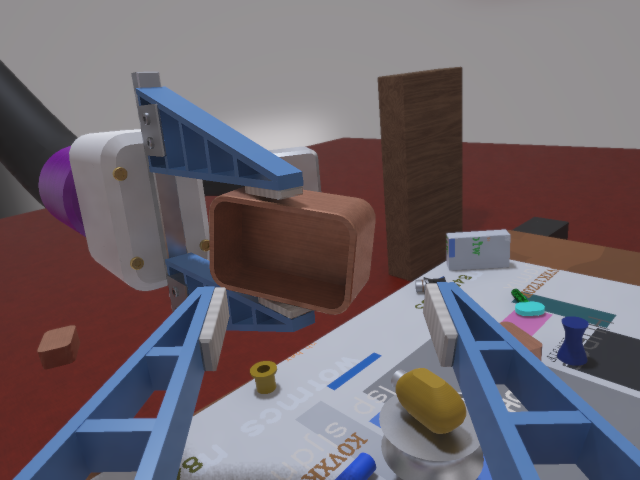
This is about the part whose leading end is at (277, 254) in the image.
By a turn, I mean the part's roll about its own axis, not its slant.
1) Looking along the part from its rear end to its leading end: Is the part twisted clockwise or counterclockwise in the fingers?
Counterclockwise
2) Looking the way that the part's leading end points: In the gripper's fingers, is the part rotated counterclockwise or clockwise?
Counterclockwise
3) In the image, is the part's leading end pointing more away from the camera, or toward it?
Toward
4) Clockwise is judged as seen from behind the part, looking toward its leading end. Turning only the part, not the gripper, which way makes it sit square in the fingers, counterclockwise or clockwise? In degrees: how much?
Clockwise, 9°
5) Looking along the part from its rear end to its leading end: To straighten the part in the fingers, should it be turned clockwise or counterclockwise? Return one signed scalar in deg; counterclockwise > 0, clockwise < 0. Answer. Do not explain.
-9
